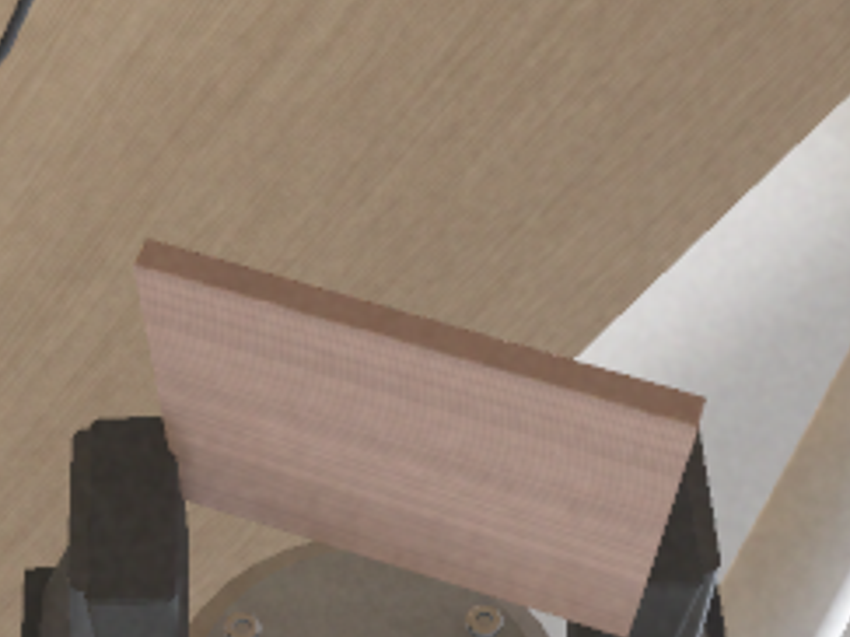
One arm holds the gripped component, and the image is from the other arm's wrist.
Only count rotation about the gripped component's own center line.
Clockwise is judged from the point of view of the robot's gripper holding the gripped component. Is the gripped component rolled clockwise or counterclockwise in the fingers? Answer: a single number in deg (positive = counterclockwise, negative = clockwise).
21.8
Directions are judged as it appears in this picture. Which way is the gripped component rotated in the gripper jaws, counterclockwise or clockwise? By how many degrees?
21.8° clockwise
